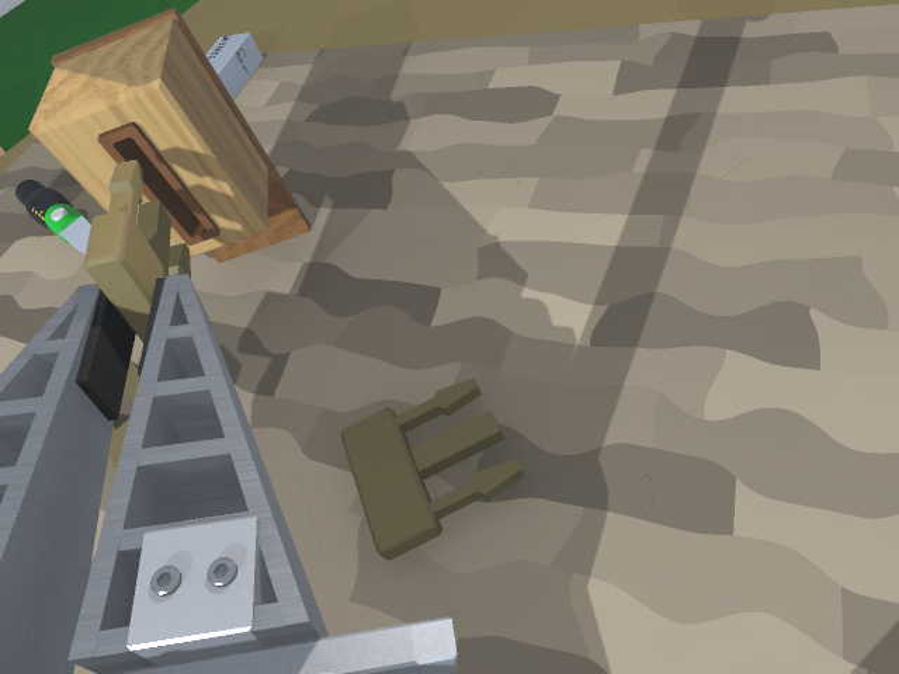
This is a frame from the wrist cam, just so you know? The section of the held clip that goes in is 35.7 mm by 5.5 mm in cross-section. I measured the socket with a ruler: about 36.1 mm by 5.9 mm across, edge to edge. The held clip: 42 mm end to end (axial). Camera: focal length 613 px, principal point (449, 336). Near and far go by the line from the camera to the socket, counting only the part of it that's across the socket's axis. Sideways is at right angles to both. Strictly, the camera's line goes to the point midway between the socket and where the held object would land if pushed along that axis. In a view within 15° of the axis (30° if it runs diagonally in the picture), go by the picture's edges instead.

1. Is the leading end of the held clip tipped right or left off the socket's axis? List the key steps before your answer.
Leading end at (155, 211)
30 mm back along its center line: (149, 286)
If it were straight, that would be at (142, 289)
The difference has a component of 6.4 px right
At about 4.59 px/mm, that's 6.4 / 4.59 = 1.4 mm
Its back end leans asin(1.4 / 30) = 3° that way, so its leading end points left
So: Left
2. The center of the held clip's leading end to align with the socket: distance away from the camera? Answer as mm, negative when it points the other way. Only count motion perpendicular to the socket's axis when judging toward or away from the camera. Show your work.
Leading end at (155, 211), socket at (163, 191)
Gap along the axis ≈ 11.6 mm
Pushed straight in, it lands at (160, 185)
Its miss has a component of 4.9 px toward the camera
Scale that way ≈ 2.78 px/mm
Offset = 4.9 / 2.78 = 1.8 mm
So: 1.8
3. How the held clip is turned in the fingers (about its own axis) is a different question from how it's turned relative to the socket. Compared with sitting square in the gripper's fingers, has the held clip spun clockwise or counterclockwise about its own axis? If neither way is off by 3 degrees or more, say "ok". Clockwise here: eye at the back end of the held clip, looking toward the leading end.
Counterclockwise
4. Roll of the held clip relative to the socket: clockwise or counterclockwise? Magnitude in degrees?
Clockwise, 10 degrees
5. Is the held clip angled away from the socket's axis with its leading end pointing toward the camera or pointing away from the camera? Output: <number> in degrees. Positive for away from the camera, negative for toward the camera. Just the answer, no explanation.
2
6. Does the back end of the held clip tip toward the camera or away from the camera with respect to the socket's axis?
Toward
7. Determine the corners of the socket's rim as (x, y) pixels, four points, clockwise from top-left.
(111, 143), (131, 136), (208, 232), (191, 238)
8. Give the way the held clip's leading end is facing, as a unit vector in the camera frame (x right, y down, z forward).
[-0.25, -0.74, 0.63]
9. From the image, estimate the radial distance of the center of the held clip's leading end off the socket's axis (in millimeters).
2.1 mm
